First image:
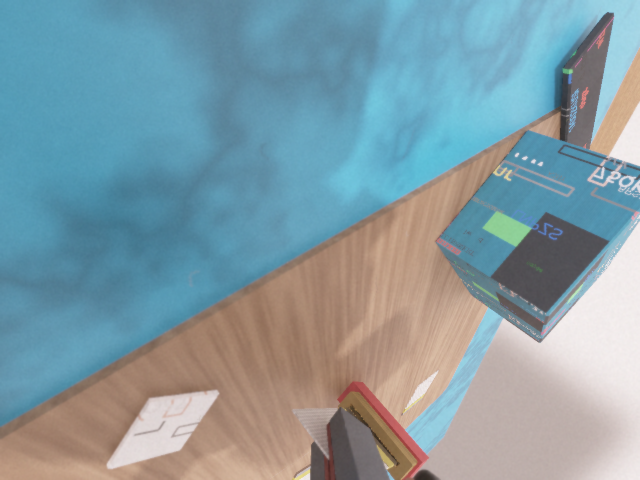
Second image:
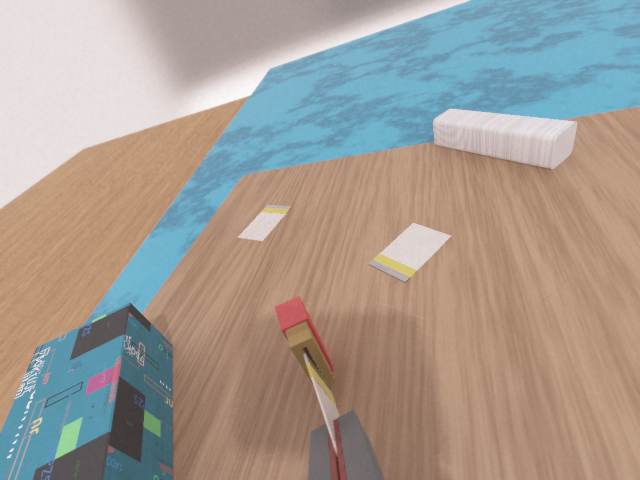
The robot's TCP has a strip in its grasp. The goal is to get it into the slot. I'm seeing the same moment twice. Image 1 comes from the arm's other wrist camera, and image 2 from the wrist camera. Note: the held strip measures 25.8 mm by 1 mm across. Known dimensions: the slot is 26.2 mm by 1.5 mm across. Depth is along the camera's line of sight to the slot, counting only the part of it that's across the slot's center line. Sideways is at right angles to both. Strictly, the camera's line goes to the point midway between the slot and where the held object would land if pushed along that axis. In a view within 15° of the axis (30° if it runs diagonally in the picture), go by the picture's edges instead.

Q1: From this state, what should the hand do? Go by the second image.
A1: Roll the strip 4° clockwise, as seen from its tail end. Then slide it straight in.
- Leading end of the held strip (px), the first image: (370, 434)
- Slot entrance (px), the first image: (372, 433)
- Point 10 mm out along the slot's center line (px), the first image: (363, 435)
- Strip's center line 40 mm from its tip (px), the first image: (321, 444)
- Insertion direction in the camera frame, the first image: [0.48, 0.37, 0.79]
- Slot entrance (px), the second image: (314, 366)
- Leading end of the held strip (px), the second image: (316, 370)
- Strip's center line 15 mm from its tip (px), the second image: (329, 406)
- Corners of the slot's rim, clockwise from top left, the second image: (302, 348), (306, 347), (325, 382), (322, 383)
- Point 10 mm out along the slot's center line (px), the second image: (322, 389)
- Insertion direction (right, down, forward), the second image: [-0.28, -0.54, 0.79]
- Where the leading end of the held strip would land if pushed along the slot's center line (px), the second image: (315, 366)
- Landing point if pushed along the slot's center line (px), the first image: (371, 433)
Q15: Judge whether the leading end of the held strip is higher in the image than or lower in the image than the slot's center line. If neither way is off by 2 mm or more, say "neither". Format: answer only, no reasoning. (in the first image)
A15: neither
